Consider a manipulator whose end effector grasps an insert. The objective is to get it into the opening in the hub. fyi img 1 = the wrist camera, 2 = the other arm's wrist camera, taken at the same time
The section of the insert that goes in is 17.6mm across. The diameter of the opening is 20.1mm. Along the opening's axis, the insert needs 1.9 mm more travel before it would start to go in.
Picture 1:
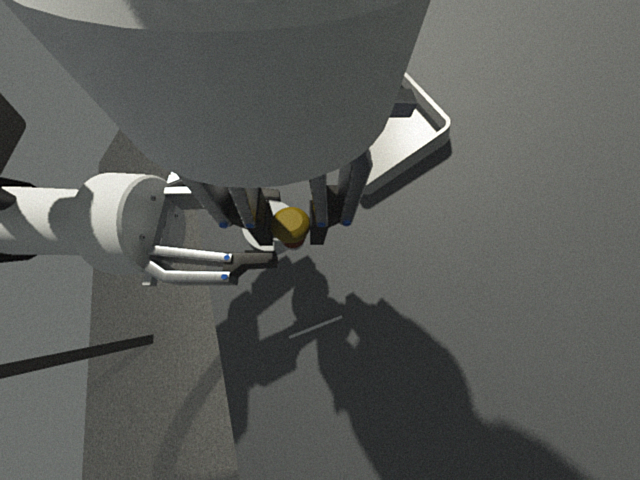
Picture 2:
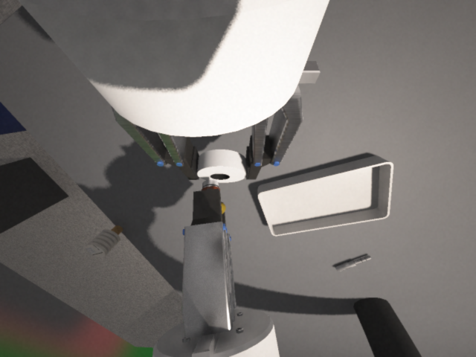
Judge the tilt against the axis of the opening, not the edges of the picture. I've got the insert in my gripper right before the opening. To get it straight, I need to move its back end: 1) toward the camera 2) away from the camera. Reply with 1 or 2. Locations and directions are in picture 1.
1
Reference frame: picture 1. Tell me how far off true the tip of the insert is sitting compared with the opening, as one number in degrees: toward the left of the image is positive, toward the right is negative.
-11°
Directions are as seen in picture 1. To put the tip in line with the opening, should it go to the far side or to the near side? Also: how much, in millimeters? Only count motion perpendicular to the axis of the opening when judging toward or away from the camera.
Far side, 11 mm
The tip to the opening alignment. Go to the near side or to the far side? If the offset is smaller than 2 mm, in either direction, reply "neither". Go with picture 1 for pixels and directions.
Far side
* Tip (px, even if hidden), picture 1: (293, 241)
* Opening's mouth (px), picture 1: (275, 227)
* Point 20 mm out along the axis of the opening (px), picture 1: (275, 218)
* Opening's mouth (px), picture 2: (220, 176)
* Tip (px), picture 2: (210, 183)
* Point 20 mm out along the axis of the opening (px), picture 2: (219, 196)
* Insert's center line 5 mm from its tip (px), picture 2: (210, 187)
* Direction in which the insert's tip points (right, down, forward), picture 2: [-0.13, -0.87, 0.47]
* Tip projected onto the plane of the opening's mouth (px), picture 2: (210, 181)
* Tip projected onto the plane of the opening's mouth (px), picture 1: (293, 242)
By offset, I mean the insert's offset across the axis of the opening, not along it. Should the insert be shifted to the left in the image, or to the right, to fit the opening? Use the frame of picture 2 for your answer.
It should be shifted to the right.
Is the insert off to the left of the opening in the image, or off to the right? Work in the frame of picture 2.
It's off to the left.
